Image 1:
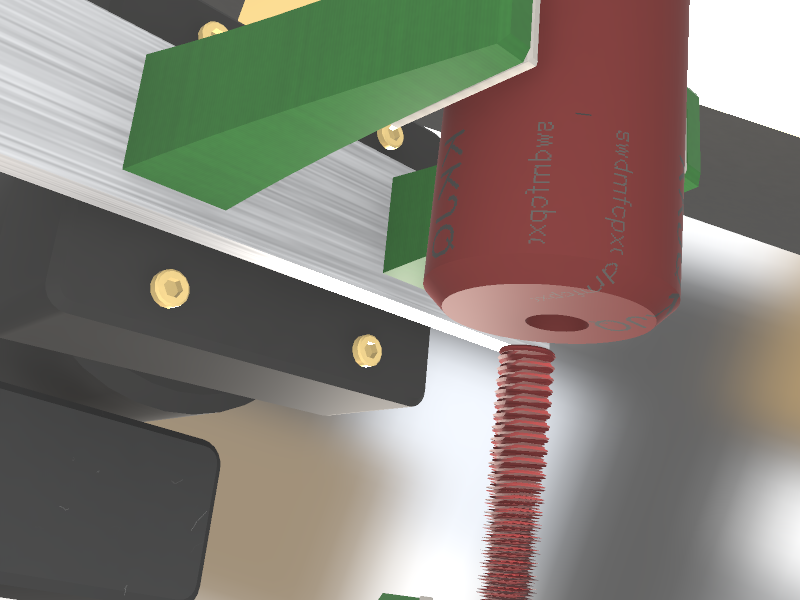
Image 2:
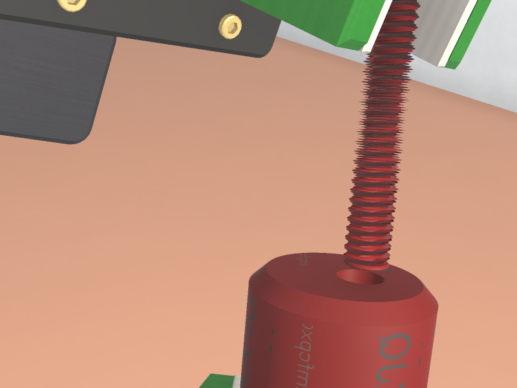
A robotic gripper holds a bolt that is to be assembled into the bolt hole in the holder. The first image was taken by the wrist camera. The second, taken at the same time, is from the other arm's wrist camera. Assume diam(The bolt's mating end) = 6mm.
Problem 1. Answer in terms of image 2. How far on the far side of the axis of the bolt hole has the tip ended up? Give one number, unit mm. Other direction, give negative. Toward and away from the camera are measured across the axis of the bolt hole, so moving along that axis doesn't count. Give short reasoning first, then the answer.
Image 2: tip at [365, 264], bolt hole at [360, 276]
Image 1: tip at [527, 351], bolt hole at [556, 323]
Let g be the gap along the axis, d the offset away from image 2's camera, and s the offset to the right in image 2
s ≈ 0.4 mm
In image 2 it looks 1.6 mm out along the axis: 0.96 g + 0.28 d = 1.6
In image 1 it looks -2.8 mm across the axis (right is positive): 0.88 d + 0.47 s = -2.8
Solving: g = 2.7 mm, d = -3.4 mm
=> -3.4
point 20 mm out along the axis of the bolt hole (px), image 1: [542, 524]
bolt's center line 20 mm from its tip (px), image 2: [383, 106]
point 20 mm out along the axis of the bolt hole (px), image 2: [378, 127]
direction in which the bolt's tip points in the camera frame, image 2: [-0.08, 0.98, 0.16]
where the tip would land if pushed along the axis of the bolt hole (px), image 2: [363, 284]
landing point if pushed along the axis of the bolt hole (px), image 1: [529, 326]
